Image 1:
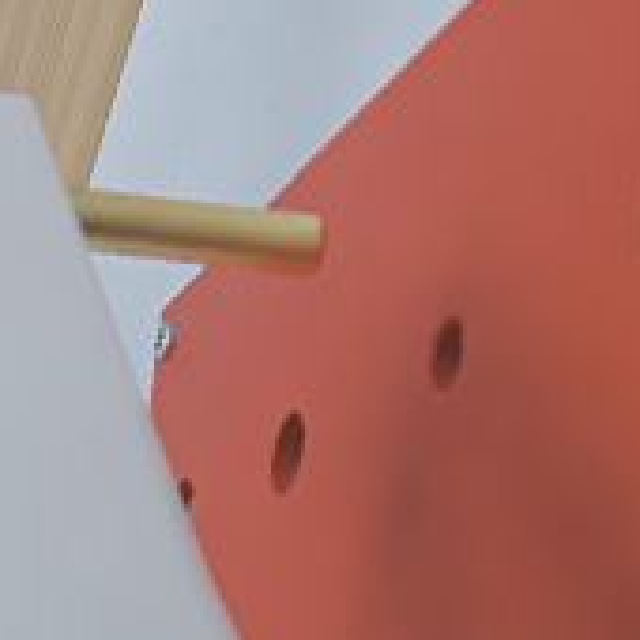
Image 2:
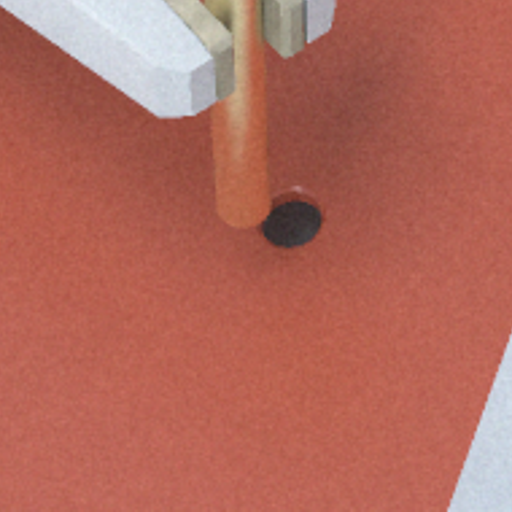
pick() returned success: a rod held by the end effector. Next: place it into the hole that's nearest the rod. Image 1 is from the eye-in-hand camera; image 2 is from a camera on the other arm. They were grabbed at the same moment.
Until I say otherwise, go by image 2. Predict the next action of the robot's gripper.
Swing the rod's tail end 7° left and 3° toward the camera, pivoting on its tip. Move the rod 3.2 mm right and 3.8 mm away from the camera. Then slide it straight in.
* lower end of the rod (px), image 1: [317, 246]
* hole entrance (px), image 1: [443, 354]
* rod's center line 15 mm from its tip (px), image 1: [89, 220]
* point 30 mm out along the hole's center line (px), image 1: [6, 250]
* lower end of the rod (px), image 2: [244, 207]
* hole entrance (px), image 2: [290, 217]
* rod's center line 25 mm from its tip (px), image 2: [233, 3]
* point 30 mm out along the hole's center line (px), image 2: [240, 15]
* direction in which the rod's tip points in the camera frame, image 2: [-0.08, 0.70, 0.71]
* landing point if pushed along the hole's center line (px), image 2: [261, 270]
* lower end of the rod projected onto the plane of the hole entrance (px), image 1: [464, 282]
